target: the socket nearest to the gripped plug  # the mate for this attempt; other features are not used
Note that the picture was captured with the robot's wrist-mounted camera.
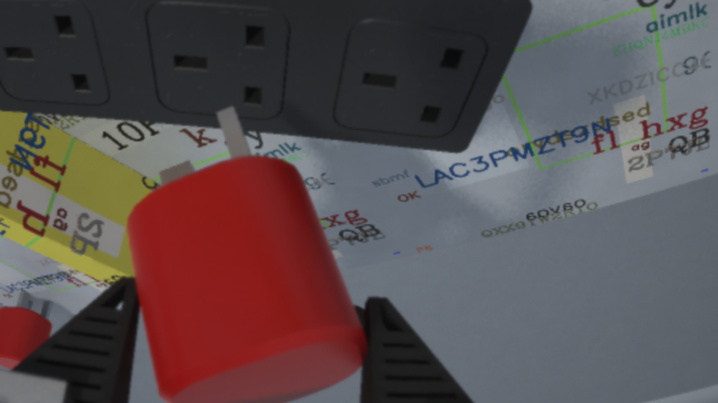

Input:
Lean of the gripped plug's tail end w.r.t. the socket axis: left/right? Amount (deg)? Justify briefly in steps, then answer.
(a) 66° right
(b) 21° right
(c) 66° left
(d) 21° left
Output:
Leading end at [204, 157]
50 mm back along its center line: [260, 346]
If it were straight, that would be at [168, 355]
The difference has a component of 87.8 px right
At about 4.97 px/mm, that's 87.8 / 4.97 = 17.7 mm
Its tail end leans asin(17.7 / 50) = 21° that way, so its leading end points left
=> b
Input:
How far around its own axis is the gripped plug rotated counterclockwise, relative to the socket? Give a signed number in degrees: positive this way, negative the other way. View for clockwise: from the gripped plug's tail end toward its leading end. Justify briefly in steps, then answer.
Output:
Across its leading end, its midline runs from [161, 174] to [248, 140]
Matched to the socket, that would run from [158, 167] to [250, 148]
So it's rolled about 16° counterclockwise
=> 16
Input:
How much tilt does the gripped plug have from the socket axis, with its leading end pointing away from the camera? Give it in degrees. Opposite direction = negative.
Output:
6
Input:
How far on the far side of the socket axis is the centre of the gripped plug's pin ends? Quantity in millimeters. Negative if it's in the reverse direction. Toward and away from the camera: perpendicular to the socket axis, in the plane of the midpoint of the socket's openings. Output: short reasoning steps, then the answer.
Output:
Leading end at [204, 157], socket at [218, 65]
Gap along the axis ≈ 26.1 mm
Pushed straight in, it lands at [219, 81]
Its miss has a component of 15.5 px away from the camera
Scale that way ≈ 2.58 px/mm
Offset = 15.5 / 2.58 = 6.0 mm
=> 6.0
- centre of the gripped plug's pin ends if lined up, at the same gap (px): [202, 142]
